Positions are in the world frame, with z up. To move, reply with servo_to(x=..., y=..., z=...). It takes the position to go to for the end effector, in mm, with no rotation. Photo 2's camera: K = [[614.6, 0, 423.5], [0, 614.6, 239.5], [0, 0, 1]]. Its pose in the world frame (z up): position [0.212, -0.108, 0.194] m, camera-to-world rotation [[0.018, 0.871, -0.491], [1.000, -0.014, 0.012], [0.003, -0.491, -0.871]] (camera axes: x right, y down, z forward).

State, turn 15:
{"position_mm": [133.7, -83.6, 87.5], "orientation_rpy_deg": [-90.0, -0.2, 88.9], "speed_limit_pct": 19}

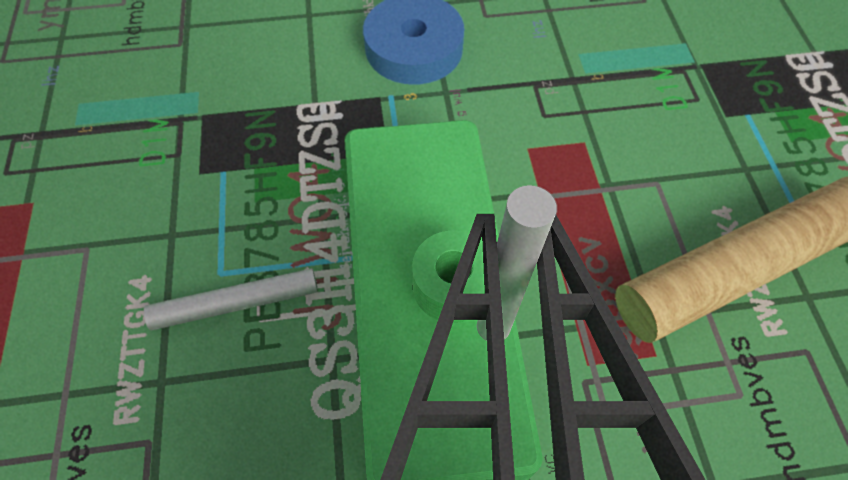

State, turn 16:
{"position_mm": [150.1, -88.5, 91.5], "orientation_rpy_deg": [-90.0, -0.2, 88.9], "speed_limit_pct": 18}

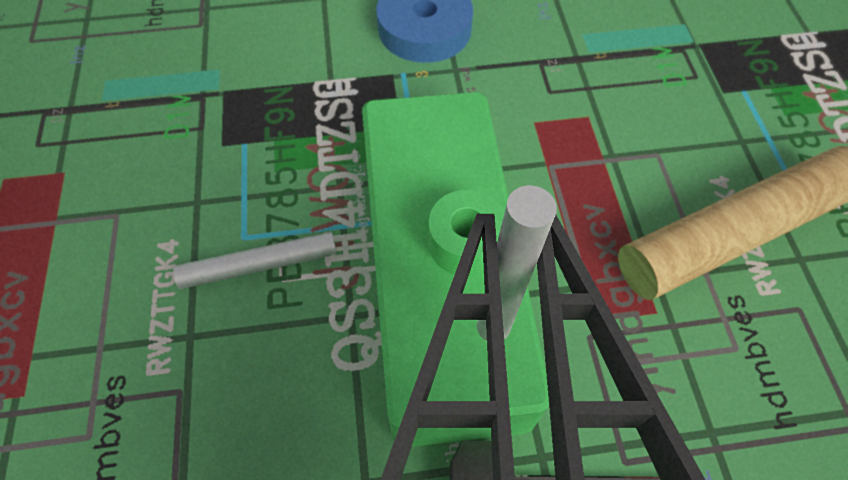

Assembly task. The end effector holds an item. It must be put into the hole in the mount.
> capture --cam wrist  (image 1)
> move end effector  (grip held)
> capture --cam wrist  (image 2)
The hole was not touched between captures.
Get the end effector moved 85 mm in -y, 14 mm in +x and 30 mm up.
servo_to(x=164.1, y=-173.5, z=121.5)
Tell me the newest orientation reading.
[-90.0, -0.2, 88.9]
